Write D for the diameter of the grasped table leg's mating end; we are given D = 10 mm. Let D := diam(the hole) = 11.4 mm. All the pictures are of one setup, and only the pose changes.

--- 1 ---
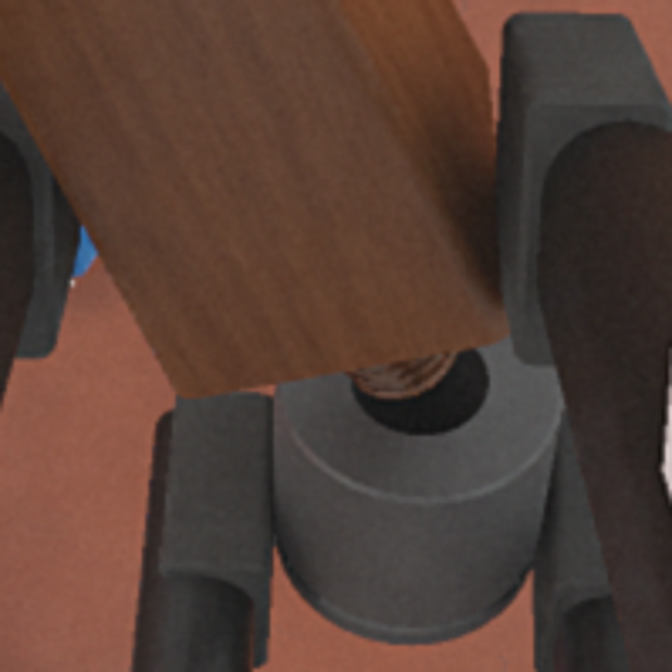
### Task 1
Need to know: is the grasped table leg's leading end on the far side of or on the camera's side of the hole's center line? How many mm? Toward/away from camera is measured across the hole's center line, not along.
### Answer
camera's side, 1 mm
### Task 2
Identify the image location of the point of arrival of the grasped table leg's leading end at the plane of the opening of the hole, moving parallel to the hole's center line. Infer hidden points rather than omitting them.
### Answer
(397, 385)
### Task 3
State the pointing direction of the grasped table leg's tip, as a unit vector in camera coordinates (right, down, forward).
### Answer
[0.31, 0.54, 0.78]
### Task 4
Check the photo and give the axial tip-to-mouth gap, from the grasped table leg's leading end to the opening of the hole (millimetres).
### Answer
5 mm

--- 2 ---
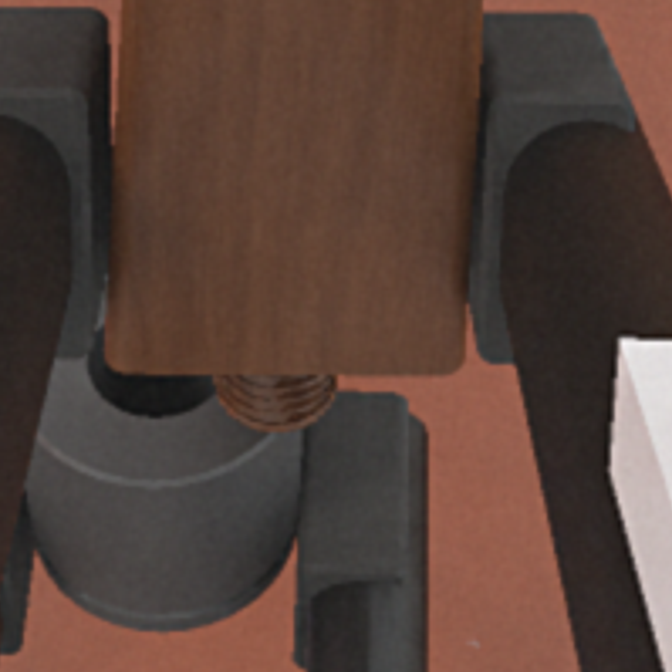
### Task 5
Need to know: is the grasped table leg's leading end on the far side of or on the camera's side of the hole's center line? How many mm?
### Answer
camera's side, 3 mm
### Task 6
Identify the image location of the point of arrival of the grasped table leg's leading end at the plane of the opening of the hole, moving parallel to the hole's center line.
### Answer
(275, 388)
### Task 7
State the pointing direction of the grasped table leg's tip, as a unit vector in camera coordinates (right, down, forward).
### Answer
[-0.03, 0.65, 0.76]
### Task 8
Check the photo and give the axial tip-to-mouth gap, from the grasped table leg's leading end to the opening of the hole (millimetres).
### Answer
1 mm

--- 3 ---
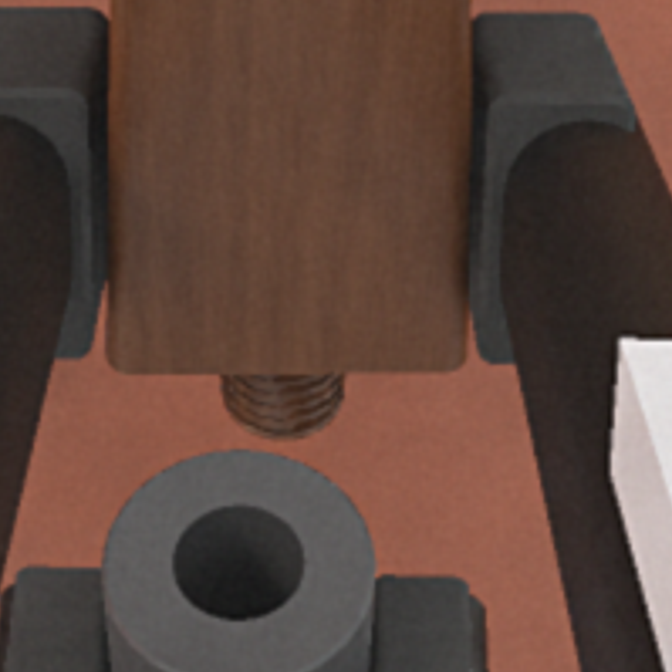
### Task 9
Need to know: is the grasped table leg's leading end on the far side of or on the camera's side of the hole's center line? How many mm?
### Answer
far side, 2 mm
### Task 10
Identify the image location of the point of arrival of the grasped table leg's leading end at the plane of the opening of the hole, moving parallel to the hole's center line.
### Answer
(281, 541)
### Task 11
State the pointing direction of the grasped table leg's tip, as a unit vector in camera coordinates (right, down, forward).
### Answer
[-0.01, 0.68, 0.74]
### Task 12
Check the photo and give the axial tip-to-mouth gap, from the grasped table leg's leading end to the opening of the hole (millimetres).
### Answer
22 mm

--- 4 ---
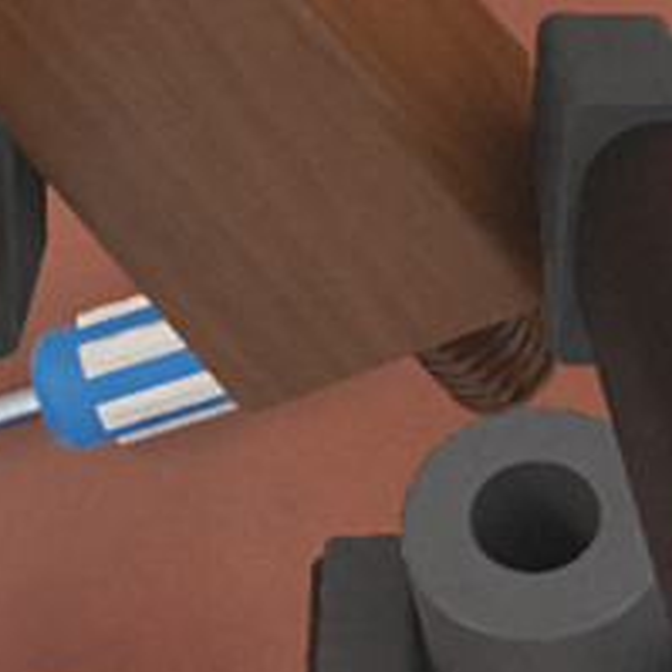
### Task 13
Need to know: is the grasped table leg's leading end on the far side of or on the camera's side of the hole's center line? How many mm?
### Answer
camera's side, 2 mm
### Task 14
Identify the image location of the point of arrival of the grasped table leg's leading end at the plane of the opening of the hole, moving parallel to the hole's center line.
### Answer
(536, 536)
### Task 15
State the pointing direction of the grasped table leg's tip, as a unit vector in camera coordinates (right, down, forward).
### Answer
[0.53, 0.58, 0.61]
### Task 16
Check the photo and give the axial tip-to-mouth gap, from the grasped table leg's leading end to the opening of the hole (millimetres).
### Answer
25 mm

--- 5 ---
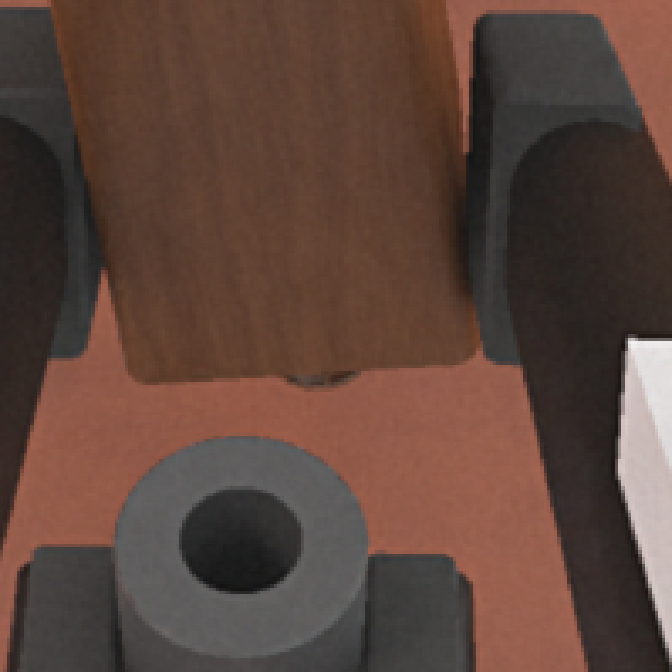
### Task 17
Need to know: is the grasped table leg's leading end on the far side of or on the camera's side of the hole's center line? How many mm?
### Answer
camera's side, 1 mm
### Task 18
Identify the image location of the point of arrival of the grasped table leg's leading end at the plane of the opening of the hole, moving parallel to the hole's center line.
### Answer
(313, 548)
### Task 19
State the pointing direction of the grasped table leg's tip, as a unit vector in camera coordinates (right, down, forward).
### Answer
[0.10, 0.52, 0.85]
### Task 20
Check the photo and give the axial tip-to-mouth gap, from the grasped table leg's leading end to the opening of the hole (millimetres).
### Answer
32 mm

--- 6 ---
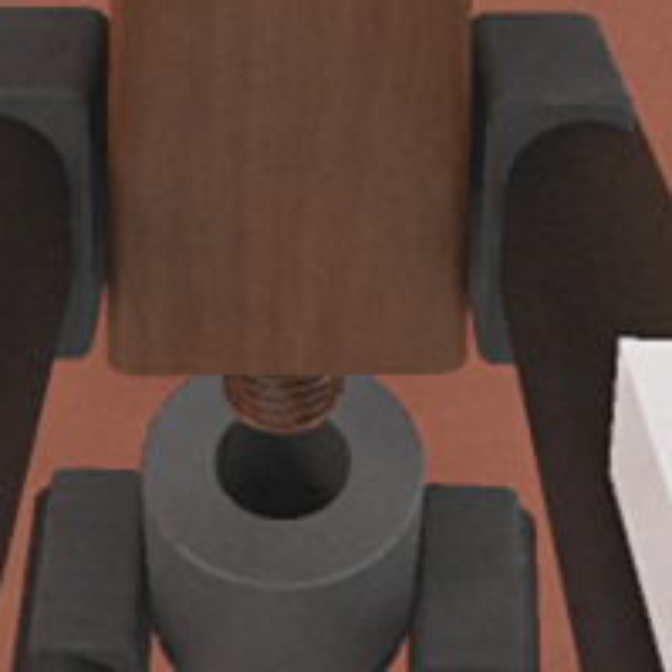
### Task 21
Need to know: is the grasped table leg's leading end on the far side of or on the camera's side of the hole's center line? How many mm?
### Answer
0 mm
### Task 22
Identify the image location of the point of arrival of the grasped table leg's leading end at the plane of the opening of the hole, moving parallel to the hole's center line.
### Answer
(282, 461)
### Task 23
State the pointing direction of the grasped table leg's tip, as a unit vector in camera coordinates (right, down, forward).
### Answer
[0.00, 0.66, 0.76]
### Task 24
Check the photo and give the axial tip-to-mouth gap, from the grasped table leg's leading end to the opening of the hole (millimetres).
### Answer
11 mm

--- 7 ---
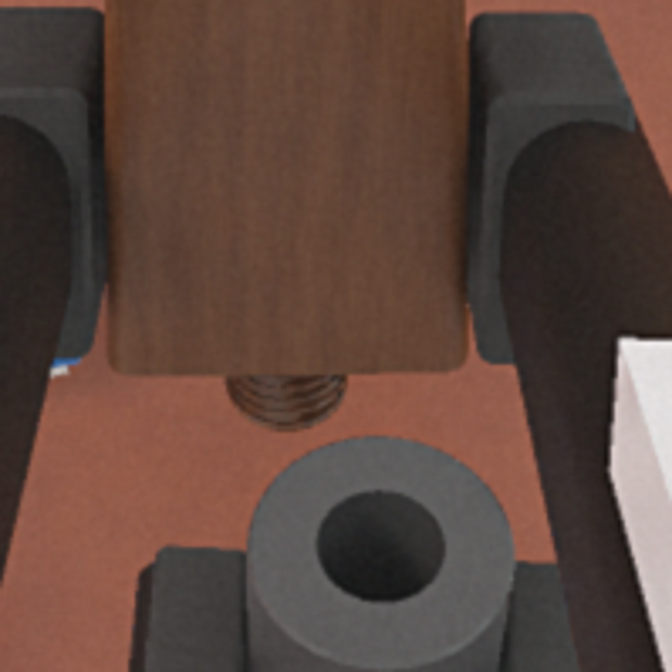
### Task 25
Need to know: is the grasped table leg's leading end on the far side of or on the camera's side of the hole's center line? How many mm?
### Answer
camera's side, 1 mm
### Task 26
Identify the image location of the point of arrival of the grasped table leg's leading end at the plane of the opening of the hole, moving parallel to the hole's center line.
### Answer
(285, 546)
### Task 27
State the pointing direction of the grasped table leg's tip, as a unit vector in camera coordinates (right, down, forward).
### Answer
[0.01, 0.65, 0.76]
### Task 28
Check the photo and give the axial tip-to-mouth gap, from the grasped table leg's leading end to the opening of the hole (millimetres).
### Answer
25 mm

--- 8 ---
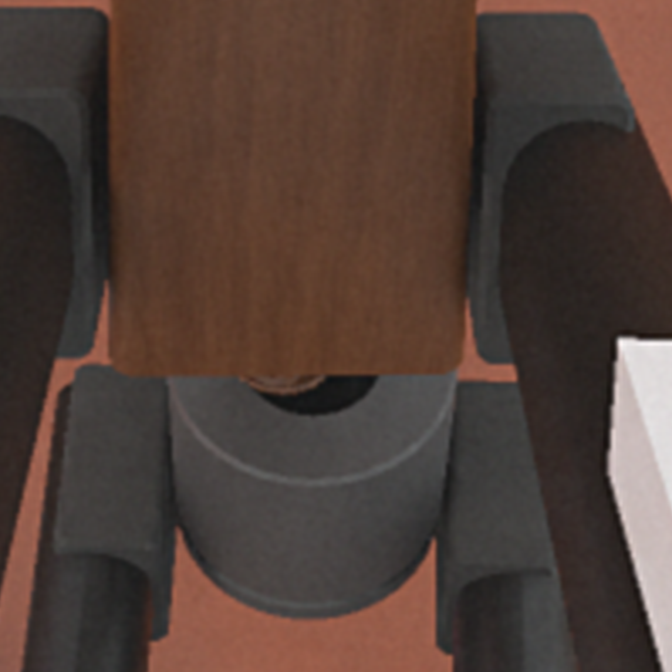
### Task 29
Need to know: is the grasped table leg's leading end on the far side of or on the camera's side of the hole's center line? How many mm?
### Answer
0 mm
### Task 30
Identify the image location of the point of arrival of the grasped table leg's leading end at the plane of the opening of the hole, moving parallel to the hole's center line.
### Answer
(282, 354)
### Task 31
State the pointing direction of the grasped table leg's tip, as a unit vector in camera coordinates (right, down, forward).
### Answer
[-0.01, 0.53, 0.85]
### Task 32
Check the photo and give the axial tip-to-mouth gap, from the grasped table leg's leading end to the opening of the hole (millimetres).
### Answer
2 mm
